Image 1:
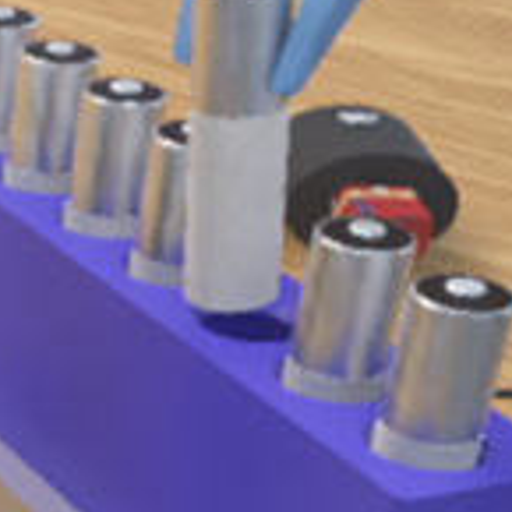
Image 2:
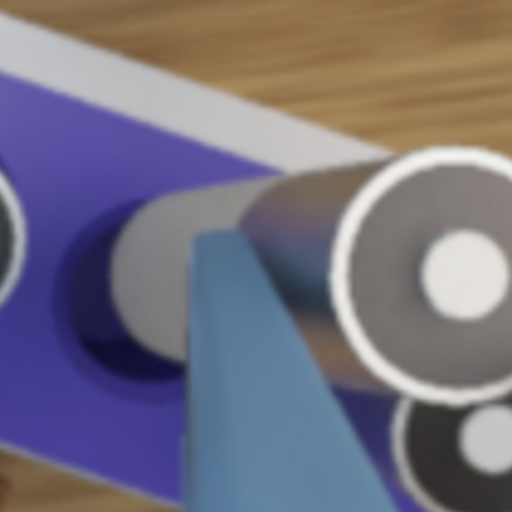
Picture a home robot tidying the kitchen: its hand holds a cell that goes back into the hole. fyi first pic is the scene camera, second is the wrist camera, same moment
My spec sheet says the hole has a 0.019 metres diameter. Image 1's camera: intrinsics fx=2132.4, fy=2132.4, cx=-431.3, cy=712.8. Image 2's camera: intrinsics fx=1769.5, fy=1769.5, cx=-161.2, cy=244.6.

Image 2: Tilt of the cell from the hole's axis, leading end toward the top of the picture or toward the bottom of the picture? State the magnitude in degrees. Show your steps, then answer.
Leading end at (193, 275)
50 mm back along its center line: (375, 275)
If it were straight, that would be at (319, 342)
The difference has a component of 66.2 px toward the top of the picture
At about 12.51 px/mm, that's 66.2 / 12.51 = 5.3 mm
Its rear end leans asin(5.3 / 50) = 6° that way, so its leading end points toward the bottom of the picture
=> 6° down
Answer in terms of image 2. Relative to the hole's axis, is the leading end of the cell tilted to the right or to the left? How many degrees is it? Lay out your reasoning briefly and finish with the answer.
Leading end at (193, 275)
50 mm back along its center line: (375, 275)
If it were straight, that would be at (319, 342)
The difference has a component of 56.5 px to the right
At about 12.6 px/mm, that's 56.5 / 12.6 = 4.5 mm
Its rear end leans asin(4.5 / 50) = 5° that way, so its leading end points to the left
=> 5° left
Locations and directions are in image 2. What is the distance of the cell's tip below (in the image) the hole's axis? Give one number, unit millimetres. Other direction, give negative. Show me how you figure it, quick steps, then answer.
Leading end at (193, 275), hole at (155, 301)
Gap along the axis ≈ 5.3 mm
Pushed straight in, it lands at (183, 270)
Its miss has a component of 31.0 px toward the top of the picture
Scale that way ≈ 8.99 px/mm
Offset = 31.0 / 8.99 = 3.4 mm
=> -3.4
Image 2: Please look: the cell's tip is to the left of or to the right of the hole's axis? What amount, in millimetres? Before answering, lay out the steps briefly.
Leading end at (193, 275), hole at (155, 301)
Gap along the axis ≈ 5.3 mm
Pushed straight in, it lands at (183, 270)
Its miss has a component of 27.8 px to the right
Scale that way ≈ 9.04 px/mm
Offset = 27.8 / 9.04 = 3.1 mm
=> 3.1 mm right
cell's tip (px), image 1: (231, 293)
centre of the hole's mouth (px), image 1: (249, 319)
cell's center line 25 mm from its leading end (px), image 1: (236, 175)
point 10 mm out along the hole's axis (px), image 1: (258, 272)
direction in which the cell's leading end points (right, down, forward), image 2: [-0.09, 0.02, 1.00]
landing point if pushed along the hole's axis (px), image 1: (226, 318)
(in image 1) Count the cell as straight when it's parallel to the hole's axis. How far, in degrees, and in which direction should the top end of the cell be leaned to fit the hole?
8° to the right
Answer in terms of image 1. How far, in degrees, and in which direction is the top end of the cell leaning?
8° to the left
